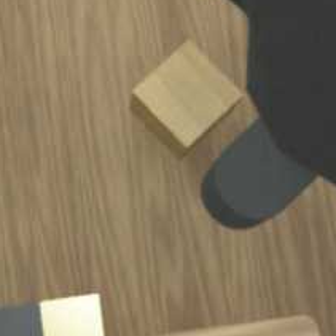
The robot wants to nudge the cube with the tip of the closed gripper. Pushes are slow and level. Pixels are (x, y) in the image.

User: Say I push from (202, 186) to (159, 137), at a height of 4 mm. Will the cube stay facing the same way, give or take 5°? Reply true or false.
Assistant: false
